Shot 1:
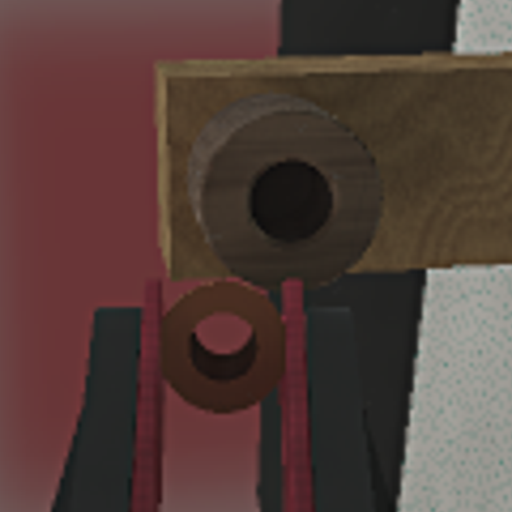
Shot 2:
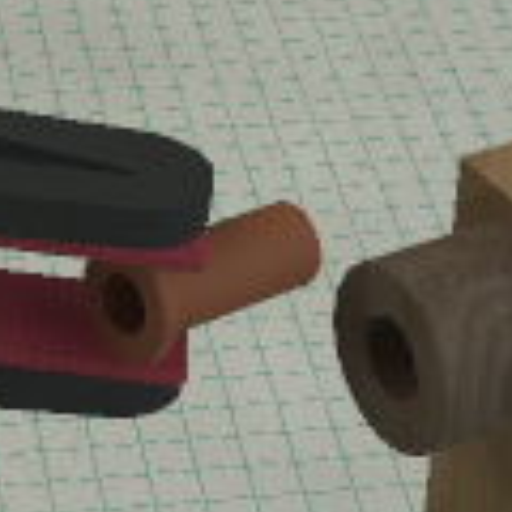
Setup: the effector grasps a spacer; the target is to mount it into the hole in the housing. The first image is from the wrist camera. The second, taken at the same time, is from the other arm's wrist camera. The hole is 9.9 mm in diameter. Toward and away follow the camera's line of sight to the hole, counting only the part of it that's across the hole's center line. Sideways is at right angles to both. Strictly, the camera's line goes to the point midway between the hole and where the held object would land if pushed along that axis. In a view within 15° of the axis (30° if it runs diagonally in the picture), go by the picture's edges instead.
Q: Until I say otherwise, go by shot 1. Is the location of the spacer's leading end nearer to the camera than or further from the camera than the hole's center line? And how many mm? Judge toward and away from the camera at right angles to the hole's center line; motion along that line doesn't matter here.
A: 7.2 mm further
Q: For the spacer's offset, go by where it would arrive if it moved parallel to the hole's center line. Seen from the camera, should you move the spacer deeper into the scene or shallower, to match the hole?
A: Shallower
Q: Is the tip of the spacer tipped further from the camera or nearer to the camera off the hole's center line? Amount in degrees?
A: 13 deg further
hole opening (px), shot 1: [292, 202]
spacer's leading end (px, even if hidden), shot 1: [223, 324]
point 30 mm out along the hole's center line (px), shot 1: [342, 263]
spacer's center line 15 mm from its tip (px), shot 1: [223, 338]
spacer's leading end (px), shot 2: [290, 243]
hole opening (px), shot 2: [387, 360]
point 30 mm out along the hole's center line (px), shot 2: [143, 444]
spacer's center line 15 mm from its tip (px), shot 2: [186, 281]
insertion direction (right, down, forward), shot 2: [0.84, -0.28, 0.47]
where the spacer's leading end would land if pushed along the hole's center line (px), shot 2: [326, 232]
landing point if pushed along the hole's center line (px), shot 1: [218, 313]
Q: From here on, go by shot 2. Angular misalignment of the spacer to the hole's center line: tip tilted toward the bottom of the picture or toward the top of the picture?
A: up
